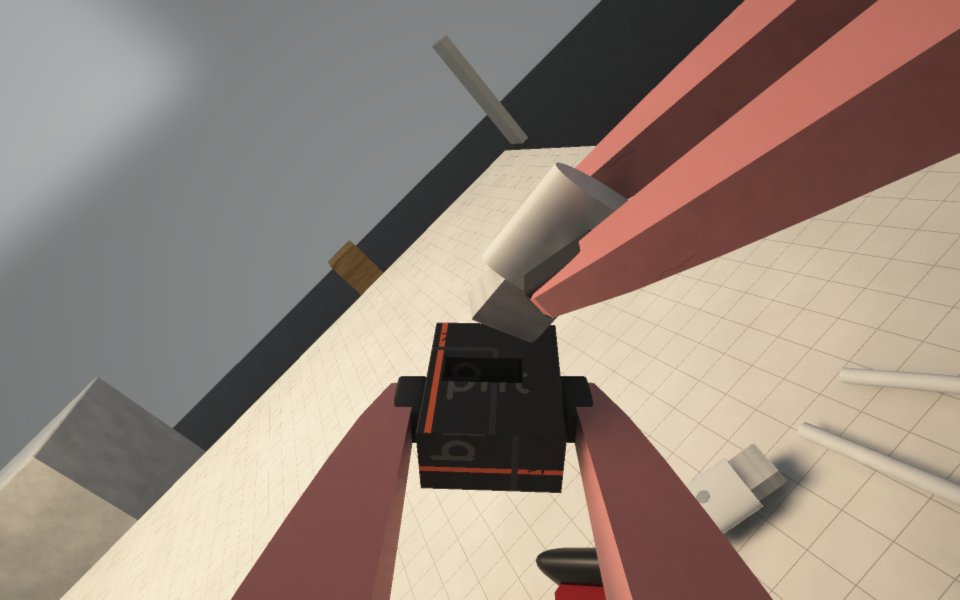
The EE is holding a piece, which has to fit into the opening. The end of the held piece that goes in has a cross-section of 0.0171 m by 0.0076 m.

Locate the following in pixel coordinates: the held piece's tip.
[499, 320]
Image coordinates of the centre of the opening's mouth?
[482, 369]
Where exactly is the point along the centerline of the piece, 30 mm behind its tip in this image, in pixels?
[586, 222]
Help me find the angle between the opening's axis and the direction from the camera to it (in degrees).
50°
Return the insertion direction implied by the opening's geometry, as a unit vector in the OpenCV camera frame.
[0.01, 0.83, 0.55]
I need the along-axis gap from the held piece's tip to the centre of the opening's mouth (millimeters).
10.1 mm
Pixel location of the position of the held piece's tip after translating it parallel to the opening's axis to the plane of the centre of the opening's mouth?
[498, 355]
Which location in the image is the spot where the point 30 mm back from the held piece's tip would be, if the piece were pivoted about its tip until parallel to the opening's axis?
[500, 195]
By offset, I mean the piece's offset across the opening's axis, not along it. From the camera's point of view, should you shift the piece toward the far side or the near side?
The near side
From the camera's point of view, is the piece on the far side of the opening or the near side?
The far side
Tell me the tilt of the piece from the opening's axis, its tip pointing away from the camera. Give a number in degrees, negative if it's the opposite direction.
+2
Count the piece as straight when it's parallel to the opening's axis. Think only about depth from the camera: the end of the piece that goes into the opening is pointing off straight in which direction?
Away from the camera
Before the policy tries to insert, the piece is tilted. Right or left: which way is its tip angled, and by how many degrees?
Left, 35 degrees
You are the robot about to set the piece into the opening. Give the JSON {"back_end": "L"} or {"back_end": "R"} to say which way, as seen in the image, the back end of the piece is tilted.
{"back_end": "R"}
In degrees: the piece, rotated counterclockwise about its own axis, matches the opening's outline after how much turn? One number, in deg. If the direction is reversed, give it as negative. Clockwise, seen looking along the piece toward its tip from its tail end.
-15
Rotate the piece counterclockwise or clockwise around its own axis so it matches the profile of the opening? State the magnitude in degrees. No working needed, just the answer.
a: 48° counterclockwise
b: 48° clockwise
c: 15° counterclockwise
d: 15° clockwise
d
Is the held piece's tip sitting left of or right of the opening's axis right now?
Right
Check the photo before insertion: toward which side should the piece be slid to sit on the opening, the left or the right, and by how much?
The left, 3.6 mm
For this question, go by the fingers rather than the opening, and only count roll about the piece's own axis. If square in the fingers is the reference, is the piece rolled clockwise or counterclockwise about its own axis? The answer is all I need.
Counterclockwise
